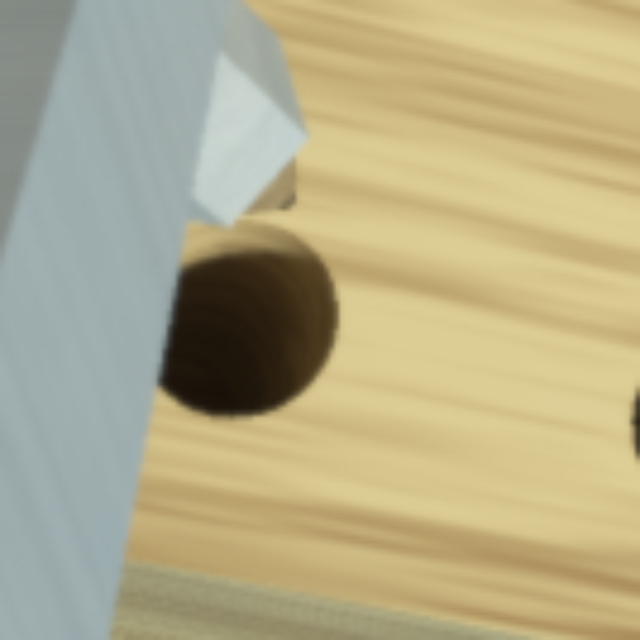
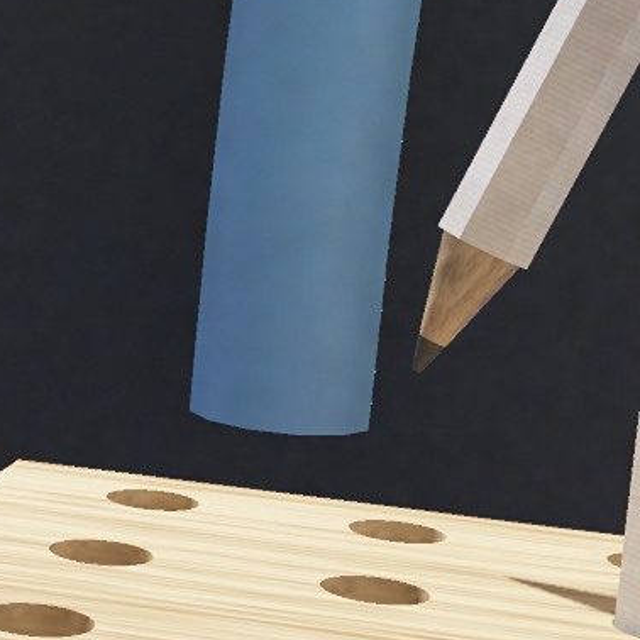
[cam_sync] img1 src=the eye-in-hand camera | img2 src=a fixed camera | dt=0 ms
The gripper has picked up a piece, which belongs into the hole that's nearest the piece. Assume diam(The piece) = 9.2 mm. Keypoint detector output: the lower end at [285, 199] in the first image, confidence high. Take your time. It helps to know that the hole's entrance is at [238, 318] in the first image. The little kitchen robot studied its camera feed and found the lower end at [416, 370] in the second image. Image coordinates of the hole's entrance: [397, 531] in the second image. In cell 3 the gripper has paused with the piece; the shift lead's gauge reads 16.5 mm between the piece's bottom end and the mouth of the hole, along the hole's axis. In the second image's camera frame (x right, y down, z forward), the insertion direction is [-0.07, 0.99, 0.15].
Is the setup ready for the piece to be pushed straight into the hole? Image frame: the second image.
No. Tilt the piece's upper end 22° to the left, pivoting on its lower end. Move the piece 2.6 mm further from the camera. Then slide it straight in.
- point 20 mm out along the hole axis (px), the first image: [288, 243]
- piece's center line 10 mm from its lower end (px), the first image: [221, 143]
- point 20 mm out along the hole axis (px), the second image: [417, 331]
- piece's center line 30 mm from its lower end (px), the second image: [568, 87]
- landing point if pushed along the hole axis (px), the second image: [398, 537]
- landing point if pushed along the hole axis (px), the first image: [244, 265]
